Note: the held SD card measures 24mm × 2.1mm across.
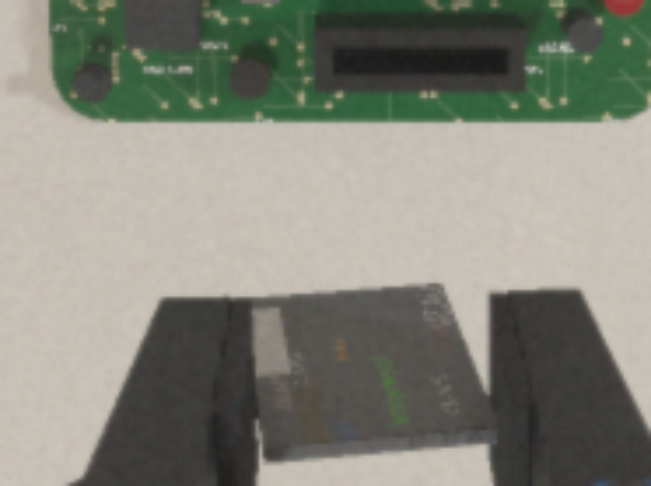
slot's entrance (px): (420, 61)
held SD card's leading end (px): (343, 297)
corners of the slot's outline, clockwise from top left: (331, 47), (509, 47), (508, 75), (331, 75)
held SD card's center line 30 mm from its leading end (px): (379, 434)
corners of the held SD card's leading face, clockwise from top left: (243, 297), (441, 282), (441, 297), (243, 313)
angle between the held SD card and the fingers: 9 degrees
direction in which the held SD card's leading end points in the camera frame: [-0.13, -0.31, 0.94]

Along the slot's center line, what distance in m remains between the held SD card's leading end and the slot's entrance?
Can't tell exactly from nearly end-on: roughly 0.030 to 0.054 m. A look from the side would help.
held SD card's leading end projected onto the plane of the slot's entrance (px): (345, 181)

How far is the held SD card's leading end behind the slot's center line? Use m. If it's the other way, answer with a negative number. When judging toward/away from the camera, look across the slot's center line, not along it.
+0.018

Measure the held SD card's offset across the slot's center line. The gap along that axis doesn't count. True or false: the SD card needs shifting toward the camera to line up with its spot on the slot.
True

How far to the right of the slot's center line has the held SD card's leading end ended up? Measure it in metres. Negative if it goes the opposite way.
-0.012

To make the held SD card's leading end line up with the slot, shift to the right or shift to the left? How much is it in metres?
right, 0.012 m

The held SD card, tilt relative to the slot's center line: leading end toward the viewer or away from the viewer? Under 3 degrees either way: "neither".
toward

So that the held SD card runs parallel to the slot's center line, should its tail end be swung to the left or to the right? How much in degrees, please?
left, 7 degrees

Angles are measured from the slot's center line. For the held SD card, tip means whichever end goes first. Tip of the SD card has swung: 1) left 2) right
1

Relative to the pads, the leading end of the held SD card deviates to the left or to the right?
left
